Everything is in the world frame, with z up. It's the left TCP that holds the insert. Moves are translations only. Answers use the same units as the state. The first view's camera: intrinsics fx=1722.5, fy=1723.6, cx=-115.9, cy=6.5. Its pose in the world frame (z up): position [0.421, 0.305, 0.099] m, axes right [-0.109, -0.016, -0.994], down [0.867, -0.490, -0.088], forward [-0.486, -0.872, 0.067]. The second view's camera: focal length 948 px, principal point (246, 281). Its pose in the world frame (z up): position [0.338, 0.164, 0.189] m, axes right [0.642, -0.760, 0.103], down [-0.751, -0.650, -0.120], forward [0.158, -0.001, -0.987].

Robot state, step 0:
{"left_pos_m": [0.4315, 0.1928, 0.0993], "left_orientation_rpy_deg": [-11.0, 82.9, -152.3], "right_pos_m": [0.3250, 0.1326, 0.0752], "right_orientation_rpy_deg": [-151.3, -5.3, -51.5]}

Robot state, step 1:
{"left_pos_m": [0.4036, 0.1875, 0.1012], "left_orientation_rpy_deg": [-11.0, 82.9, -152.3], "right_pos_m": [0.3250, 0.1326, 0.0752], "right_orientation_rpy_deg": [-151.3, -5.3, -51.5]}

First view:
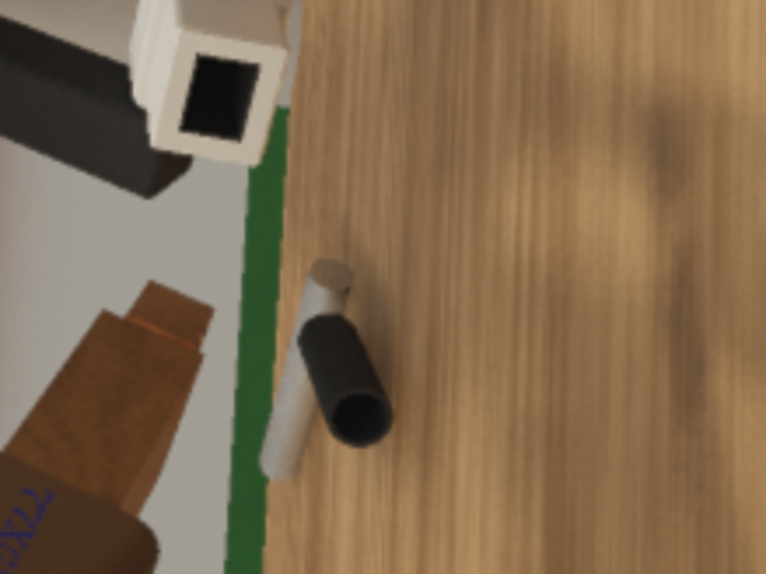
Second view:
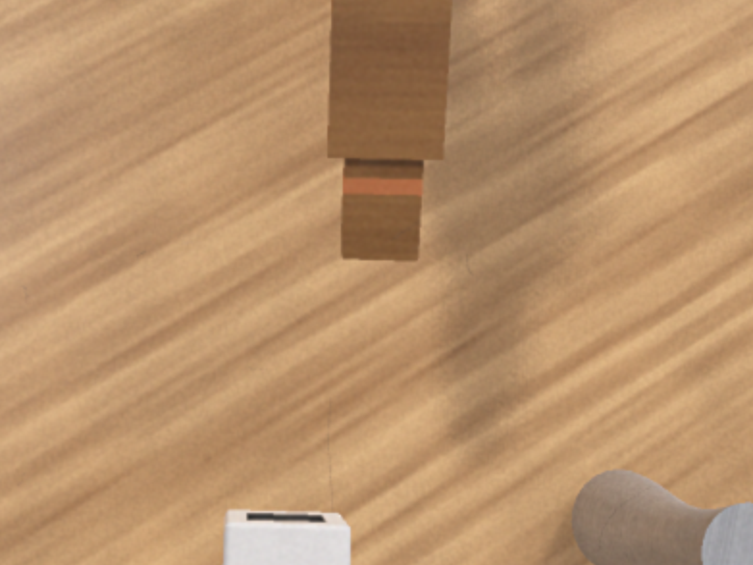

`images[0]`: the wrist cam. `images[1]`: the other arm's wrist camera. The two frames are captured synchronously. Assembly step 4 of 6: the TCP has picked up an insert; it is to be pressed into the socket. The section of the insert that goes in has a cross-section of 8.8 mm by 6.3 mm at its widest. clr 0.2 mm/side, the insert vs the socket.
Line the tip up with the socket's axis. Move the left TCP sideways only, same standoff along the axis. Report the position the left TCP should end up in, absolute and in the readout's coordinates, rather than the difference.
[0.3977, 0.1950, 0.0957]
